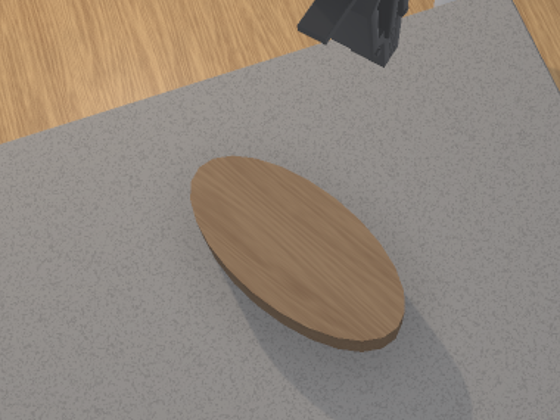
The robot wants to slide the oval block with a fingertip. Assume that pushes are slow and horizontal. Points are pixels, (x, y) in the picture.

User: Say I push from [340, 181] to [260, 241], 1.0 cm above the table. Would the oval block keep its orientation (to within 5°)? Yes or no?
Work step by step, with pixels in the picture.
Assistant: In the picture, it goes mostly left.
The center of mass is at [296, 252].
The push's line passes above the center of mass.
Pushing left, above the center of mass, turns it counterclockwise.
Answer: No
